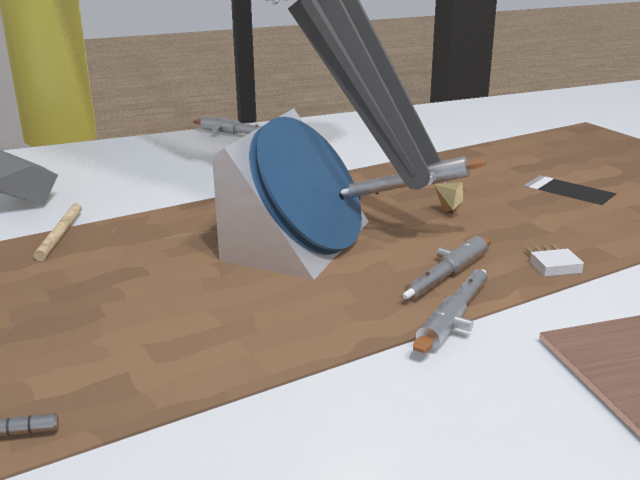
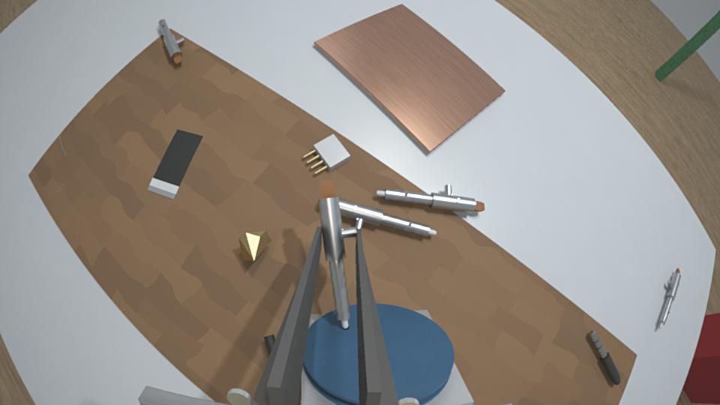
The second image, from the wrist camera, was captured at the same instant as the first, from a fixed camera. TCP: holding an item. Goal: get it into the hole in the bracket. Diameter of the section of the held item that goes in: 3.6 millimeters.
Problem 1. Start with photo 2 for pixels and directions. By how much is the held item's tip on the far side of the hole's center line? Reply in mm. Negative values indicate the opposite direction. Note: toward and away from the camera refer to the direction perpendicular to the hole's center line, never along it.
-2
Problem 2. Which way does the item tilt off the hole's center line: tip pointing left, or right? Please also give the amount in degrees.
right, 10°
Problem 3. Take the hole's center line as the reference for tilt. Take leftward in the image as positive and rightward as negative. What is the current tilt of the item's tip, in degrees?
-10°
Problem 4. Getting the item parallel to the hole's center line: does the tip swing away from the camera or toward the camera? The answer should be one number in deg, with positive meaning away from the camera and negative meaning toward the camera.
18
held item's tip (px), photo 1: (341, 192)
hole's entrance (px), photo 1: (341, 196)
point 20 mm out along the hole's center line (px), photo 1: (368, 180)
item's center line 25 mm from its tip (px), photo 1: (383, 184)
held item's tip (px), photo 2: (345, 327)
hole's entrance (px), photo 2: (345, 327)
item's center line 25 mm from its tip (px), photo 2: (339, 285)
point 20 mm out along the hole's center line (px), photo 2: (346, 298)
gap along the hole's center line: 1 mm
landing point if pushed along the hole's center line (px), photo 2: (345, 329)
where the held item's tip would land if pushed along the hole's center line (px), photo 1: (340, 194)
